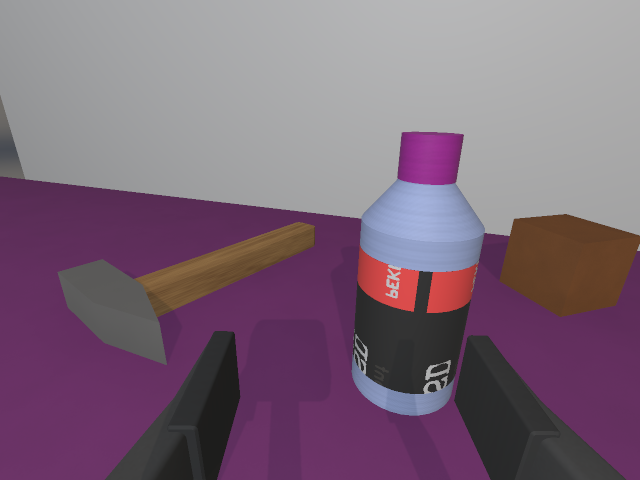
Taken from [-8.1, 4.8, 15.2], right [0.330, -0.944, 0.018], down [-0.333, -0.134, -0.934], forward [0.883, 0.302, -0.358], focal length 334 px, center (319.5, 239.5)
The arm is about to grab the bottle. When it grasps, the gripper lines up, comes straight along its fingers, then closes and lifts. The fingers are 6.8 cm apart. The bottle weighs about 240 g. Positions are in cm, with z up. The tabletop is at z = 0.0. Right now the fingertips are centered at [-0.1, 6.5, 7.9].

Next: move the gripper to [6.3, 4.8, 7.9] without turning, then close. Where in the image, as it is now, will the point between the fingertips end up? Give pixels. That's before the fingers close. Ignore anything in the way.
[419, 283]

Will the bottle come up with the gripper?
No

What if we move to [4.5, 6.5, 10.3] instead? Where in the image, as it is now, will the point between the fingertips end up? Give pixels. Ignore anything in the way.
[380, 244]

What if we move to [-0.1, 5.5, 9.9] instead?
[387, 320]
